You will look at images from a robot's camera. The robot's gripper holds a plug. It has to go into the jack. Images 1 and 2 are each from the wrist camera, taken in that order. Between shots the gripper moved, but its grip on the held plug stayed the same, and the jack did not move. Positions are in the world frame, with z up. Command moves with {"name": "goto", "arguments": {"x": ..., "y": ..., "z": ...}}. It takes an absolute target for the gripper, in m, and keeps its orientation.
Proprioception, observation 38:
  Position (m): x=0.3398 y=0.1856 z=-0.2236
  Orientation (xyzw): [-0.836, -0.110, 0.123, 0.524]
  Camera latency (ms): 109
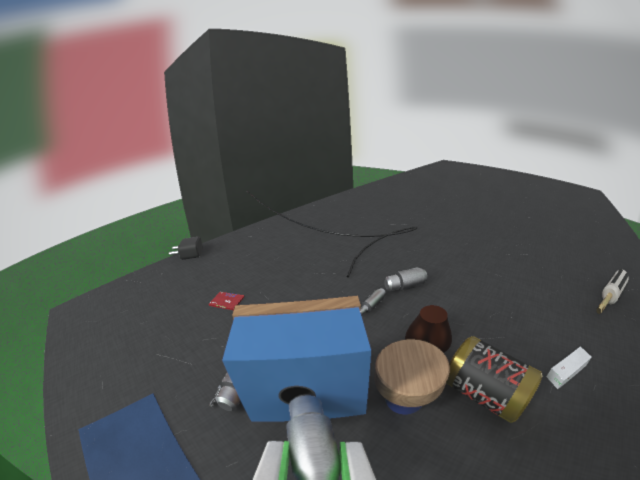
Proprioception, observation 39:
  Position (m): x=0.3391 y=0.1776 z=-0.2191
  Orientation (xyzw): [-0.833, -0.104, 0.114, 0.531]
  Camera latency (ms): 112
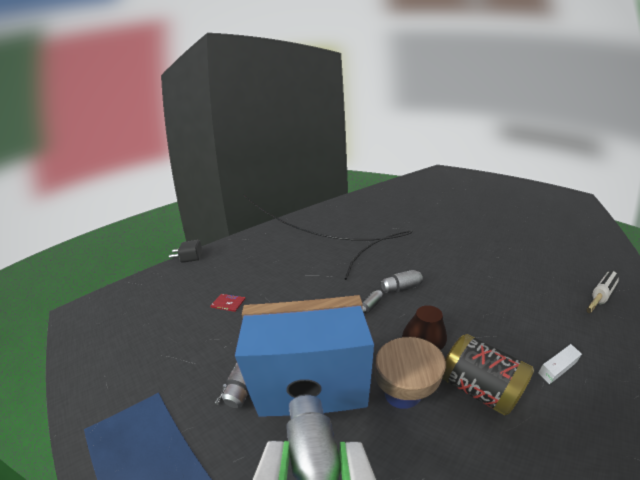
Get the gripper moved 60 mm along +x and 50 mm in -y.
{"name": "goto", "arguments": {"x": 0.3991, "y": 0.1276, "z": -0.2191}}
